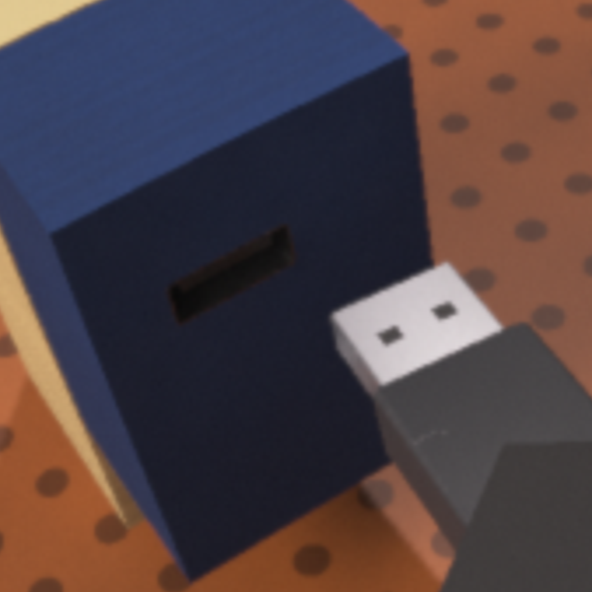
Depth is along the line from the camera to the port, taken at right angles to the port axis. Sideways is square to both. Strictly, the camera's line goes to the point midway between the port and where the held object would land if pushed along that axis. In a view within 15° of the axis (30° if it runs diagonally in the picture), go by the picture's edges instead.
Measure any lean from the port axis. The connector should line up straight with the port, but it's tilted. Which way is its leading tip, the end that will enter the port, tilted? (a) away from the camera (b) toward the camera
a
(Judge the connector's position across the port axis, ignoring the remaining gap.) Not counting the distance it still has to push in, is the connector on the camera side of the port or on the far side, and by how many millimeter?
On the far side, 6 mm.
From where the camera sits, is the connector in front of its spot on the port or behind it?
behind
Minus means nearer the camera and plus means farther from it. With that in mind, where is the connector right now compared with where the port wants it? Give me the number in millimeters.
+6 mm
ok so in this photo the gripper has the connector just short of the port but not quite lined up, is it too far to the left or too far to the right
too far to the right
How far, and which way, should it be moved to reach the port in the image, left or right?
9 mm left
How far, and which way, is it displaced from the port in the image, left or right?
9 mm right
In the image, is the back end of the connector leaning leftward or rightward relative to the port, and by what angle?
Leftward, 4°
